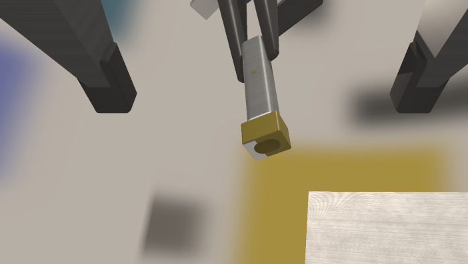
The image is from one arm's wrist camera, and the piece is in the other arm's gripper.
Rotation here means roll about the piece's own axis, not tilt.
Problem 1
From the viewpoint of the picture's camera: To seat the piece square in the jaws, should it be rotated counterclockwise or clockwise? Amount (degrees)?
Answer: counterclockwise, 17 degrees
